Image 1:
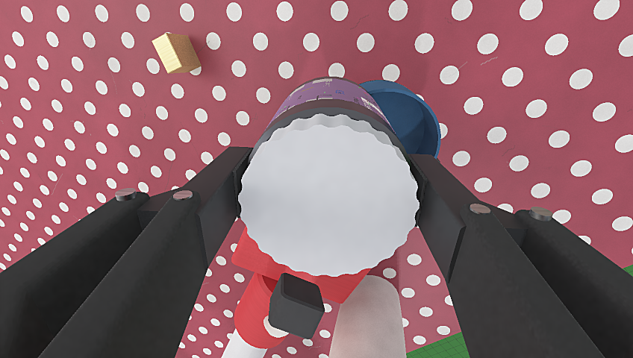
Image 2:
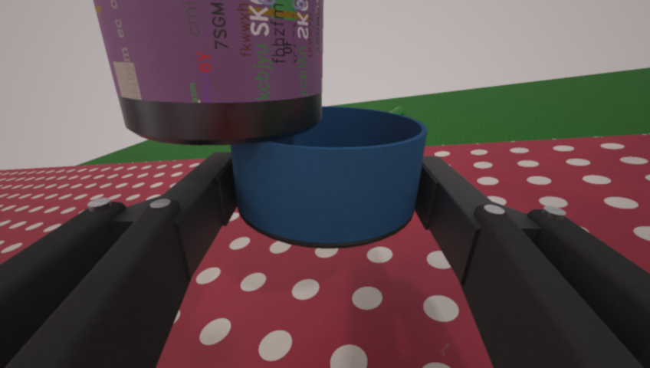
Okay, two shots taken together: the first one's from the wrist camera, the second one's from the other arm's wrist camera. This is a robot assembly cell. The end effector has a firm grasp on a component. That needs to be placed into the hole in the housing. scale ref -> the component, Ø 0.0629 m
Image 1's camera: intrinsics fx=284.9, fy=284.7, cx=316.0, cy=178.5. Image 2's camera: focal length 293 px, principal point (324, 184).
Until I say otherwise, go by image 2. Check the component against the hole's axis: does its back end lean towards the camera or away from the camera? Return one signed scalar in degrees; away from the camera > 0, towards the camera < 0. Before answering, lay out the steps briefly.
Leading end at (232, 121)
30 mm back along its center line: (221, 25)
If it were straight, that would be at (221, 25)
The difference has a component of 0.0 px away from the camera
At about 0.64 px/mm, that's 0.0 / 0.64 = 0.0 mm
Its back end leans asin(0.0 / 30) = 0° that way
Answer: 0

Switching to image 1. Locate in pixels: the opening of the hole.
(381, 147)

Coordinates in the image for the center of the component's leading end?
(329, 130)

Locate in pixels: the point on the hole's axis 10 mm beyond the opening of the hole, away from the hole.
(384, 153)

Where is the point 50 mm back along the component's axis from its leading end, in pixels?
(328, 166)

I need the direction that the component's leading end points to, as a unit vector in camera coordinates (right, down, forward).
[0.05, -0.46, 0.88]

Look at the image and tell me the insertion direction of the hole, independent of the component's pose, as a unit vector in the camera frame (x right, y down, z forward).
[0.05, -0.46, 0.88]

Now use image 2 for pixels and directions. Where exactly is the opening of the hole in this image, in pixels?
(327, 121)

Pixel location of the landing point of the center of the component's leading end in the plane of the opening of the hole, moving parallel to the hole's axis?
(232, 122)

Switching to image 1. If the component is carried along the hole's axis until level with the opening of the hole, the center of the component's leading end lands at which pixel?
(329, 130)

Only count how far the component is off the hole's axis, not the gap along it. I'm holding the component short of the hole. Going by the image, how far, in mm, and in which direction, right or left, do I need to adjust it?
28.6 mm, right

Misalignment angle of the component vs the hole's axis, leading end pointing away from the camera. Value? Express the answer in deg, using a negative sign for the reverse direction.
0
